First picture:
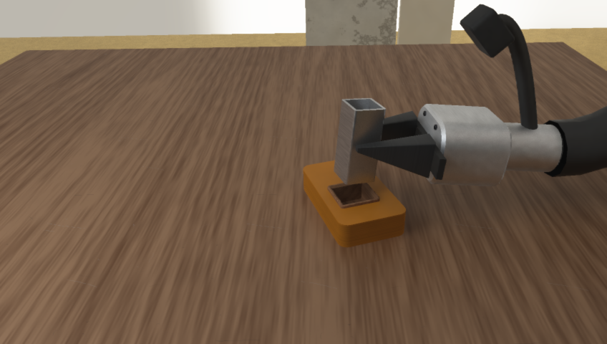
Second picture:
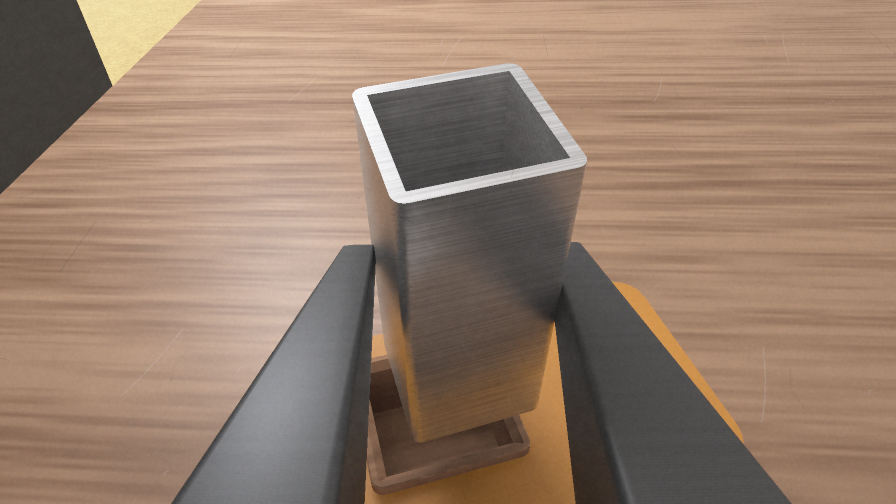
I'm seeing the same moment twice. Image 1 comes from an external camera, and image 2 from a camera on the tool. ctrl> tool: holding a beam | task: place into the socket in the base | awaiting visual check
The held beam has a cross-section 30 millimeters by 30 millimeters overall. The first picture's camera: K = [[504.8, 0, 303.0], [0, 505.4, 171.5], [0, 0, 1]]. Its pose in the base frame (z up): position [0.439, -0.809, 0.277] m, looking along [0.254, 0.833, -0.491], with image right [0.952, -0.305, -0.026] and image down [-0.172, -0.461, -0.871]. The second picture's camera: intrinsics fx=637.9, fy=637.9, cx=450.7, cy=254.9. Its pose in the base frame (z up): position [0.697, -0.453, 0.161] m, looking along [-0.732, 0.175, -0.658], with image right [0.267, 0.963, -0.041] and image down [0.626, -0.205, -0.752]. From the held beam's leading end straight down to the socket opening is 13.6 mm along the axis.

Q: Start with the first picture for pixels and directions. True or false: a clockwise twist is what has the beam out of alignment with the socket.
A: False
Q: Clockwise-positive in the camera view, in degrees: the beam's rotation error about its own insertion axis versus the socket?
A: -1.9°
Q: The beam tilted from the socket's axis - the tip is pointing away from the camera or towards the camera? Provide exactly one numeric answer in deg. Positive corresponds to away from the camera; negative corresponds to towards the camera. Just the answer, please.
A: -3.3
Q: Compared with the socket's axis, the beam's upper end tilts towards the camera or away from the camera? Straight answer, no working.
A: away
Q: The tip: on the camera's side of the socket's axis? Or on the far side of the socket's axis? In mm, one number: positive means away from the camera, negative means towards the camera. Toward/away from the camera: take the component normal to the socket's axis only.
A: +7
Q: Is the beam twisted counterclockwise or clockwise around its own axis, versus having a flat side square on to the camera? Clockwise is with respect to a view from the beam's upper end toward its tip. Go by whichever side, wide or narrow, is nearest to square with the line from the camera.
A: counterclockwise
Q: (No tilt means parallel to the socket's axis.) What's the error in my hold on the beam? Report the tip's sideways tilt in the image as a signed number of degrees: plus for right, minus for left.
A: -5.6°
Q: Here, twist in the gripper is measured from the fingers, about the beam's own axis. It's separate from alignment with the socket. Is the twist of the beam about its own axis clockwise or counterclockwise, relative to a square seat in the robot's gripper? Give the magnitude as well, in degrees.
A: counterclockwise, 16.2°
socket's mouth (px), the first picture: (353, 191)
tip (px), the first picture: (353, 175)
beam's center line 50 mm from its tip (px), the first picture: (360, 126)
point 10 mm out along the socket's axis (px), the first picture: (353, 182)
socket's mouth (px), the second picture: (434, 402)
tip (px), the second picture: (458, 371)
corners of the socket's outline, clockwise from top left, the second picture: (363, 370), (475, 343), (513, 438), (385, 472)
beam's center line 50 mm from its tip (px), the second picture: (461, 219)
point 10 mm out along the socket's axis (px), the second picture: (431, 377)
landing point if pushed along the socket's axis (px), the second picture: (460, 405)
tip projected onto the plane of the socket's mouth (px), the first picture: (353, 188)
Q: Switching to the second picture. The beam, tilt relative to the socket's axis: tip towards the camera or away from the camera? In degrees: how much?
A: away, 6.1°
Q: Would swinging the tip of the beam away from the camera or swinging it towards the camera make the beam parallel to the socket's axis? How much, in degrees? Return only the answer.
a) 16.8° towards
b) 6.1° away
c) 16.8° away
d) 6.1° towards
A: d
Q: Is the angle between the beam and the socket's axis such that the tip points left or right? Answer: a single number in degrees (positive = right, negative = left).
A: -2.1
